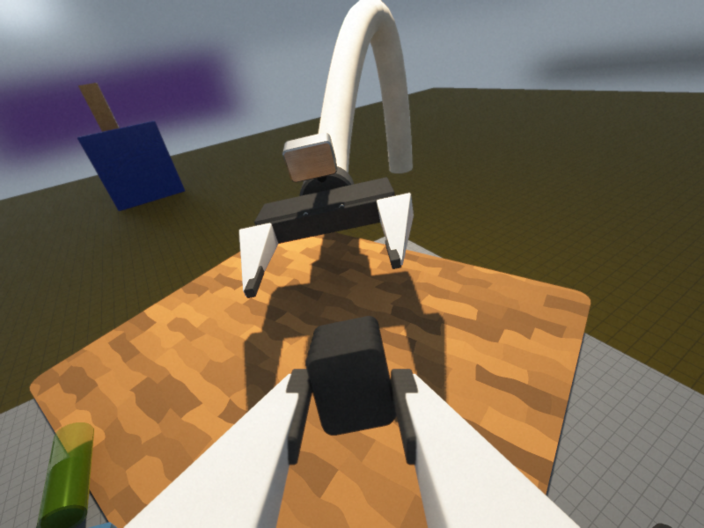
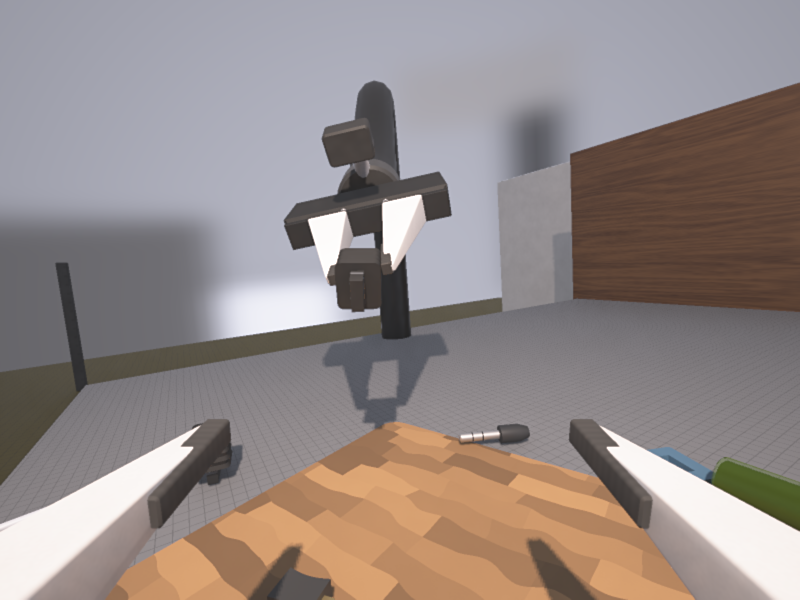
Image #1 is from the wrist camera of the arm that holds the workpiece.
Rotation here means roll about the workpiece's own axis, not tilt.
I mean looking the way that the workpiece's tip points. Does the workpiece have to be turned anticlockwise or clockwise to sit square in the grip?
clockwise
